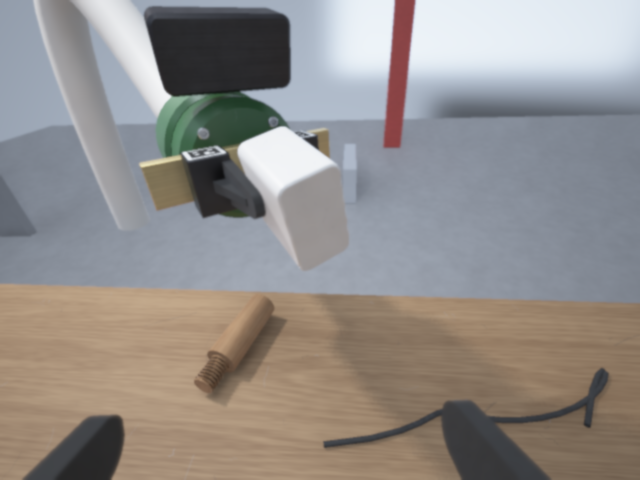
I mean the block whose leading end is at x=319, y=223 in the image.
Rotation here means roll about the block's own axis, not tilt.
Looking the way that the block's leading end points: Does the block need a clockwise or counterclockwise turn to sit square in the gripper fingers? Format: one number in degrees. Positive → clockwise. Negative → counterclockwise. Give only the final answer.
-12
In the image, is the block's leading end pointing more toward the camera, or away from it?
Toward
